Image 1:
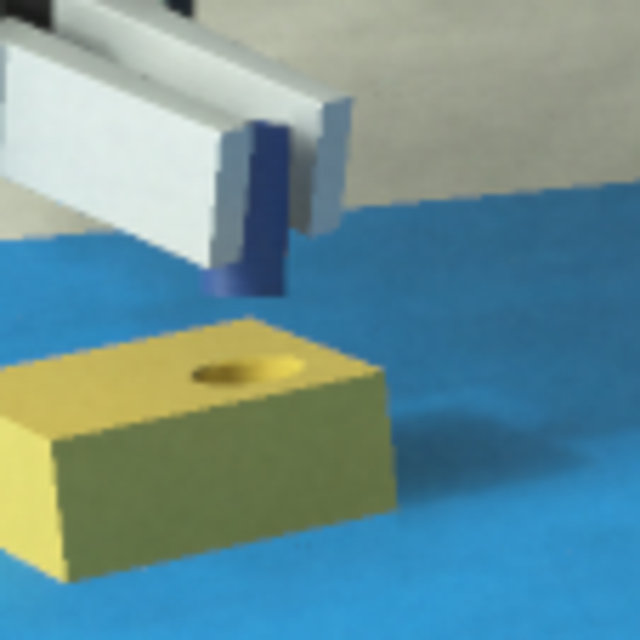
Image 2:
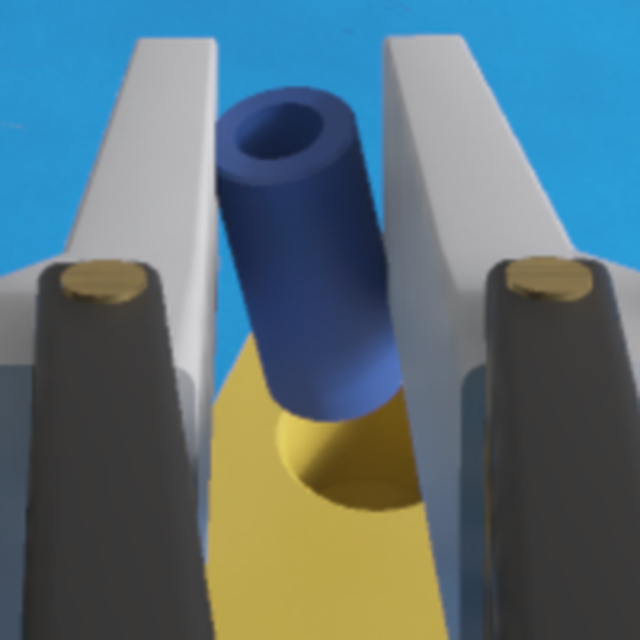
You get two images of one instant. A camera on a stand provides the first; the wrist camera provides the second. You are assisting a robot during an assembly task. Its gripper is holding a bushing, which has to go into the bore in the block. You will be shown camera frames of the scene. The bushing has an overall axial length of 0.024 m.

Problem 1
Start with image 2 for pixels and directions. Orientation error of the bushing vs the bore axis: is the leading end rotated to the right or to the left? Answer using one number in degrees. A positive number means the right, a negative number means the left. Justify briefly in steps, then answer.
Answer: Leading end at [336, 366]
20 mm back along its center line: [290, 176]
If it were straight, that would be at [338, 170]
The difference has a component of 48.1 px to the left
At about 12.7 px/mm, that's 48.1 / 12.7 = 3.8 mm
Its top leans asin(3.8 / 20) = 11° that way, so its leading end points to the right
Answer: 11
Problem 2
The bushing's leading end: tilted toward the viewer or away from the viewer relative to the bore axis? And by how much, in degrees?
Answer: Away, 1°
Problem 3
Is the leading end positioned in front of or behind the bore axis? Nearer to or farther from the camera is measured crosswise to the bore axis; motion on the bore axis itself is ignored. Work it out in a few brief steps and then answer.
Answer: Image 2: leading end at [336, 366], bore at [371, 437]
Image 1: leading end at [243, 294], bore at [246, 370]
Let g be the gap along the axis, d the offset away from image 2's camera, and s the offset to the right in image 2
s ≈ -3.1 mm
In image 2 it looks 5.4 mm out along the axis: 0.71 g + 0.7 d + 0.01 s = 5.4
In image 1 it looks 10.9 mm out along the axis: 0.97 g - 0.18 d - 0.15 s = 10.9
Solving: g = 10.3 mm, d = -2.7 mm
Answer: In front
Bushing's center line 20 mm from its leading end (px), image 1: [247, 153]
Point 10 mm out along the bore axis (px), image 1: [239, 302]
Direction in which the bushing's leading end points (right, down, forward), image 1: [-0.03, 1.00, 0.09]
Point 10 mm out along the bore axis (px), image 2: [373, 347]
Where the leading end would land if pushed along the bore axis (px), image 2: [335, 458]
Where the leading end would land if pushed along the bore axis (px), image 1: [250, 363]
